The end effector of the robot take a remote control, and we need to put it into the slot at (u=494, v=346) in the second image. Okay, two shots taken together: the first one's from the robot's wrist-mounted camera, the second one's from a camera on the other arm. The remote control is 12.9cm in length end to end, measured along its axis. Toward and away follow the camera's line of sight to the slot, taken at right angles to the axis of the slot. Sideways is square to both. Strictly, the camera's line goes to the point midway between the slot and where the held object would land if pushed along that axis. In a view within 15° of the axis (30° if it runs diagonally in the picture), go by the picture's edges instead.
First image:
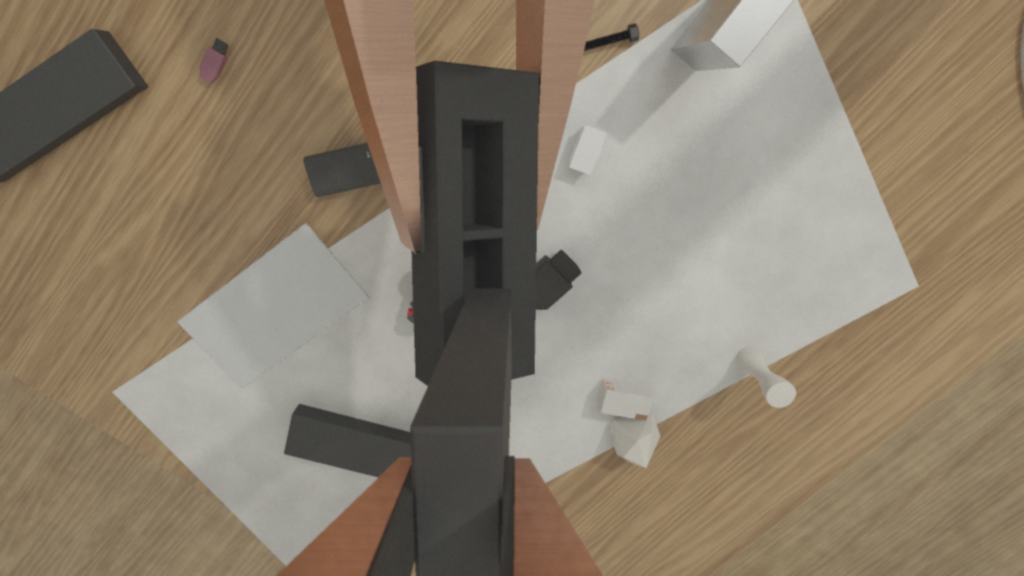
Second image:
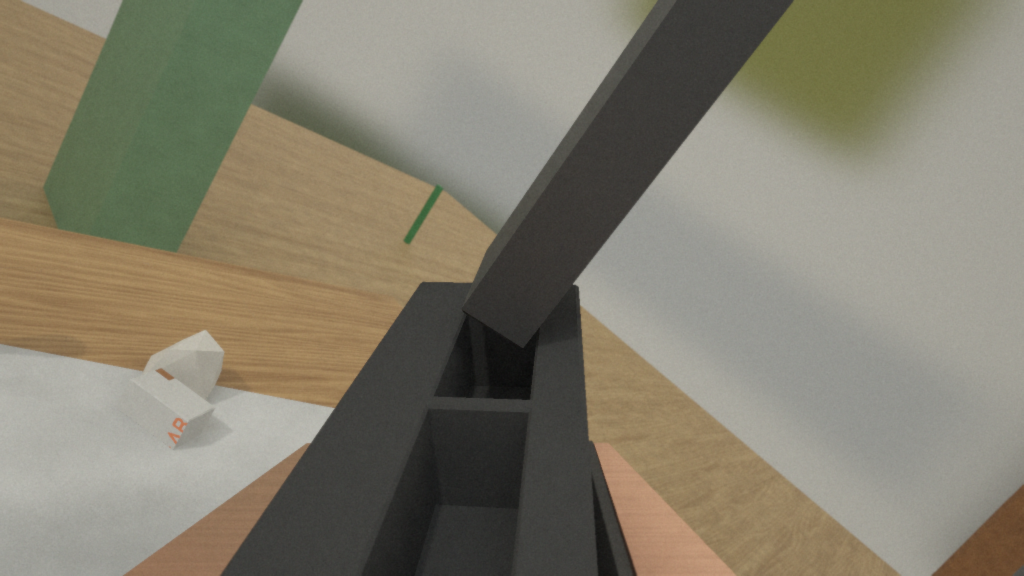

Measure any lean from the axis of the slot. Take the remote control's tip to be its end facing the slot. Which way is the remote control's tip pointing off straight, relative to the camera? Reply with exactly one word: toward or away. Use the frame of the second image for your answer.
away
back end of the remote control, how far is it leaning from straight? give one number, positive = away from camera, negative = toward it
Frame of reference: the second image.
-6.7°
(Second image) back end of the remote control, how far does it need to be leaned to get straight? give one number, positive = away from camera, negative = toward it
+6.7°
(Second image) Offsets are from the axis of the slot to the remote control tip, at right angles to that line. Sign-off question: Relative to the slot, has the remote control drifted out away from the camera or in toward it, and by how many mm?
Out away from the camera, 17.2 mm
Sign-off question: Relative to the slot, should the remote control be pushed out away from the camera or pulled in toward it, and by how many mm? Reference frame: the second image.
In toward the camera, 17.2 mm
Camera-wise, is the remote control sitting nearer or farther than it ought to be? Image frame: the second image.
farther
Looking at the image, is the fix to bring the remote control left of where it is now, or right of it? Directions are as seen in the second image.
The fix is to bring it left.
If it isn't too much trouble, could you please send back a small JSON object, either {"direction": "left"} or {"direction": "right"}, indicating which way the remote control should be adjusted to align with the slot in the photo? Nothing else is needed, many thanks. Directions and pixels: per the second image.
{"direction": "left"}
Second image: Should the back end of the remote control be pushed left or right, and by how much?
Left, 33.8°
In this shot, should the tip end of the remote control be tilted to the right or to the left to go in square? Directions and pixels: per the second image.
It should be tilted to the right.
